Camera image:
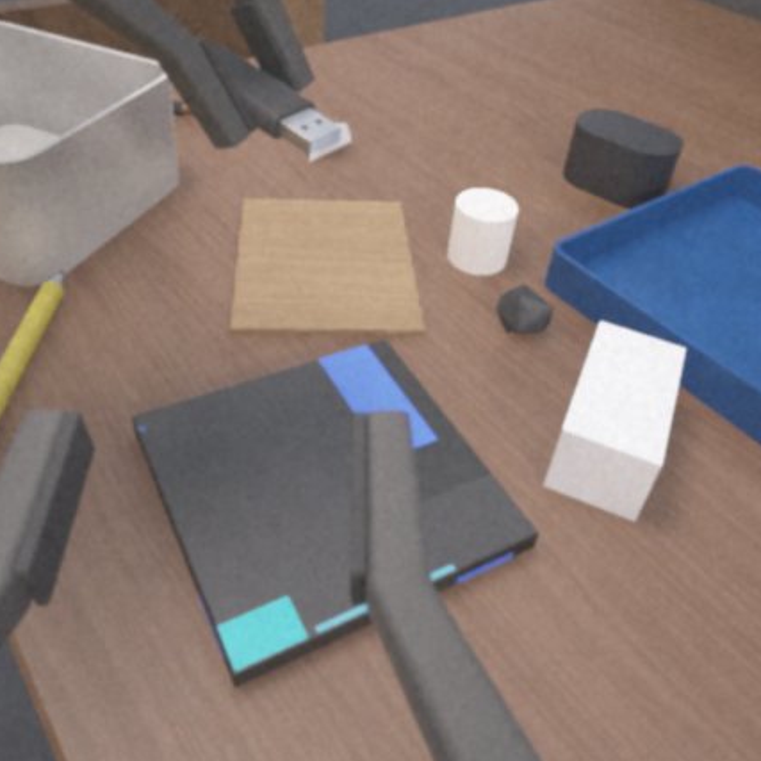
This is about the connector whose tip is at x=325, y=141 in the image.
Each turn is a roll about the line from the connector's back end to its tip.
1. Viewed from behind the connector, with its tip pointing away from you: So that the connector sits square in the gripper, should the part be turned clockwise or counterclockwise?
Clockwise
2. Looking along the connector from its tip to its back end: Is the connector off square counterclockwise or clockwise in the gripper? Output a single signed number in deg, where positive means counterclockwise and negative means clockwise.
-13
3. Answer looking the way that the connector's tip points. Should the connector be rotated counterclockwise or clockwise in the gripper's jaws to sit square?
Clockwise
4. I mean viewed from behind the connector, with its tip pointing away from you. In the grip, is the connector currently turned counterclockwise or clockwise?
Counterclockwise
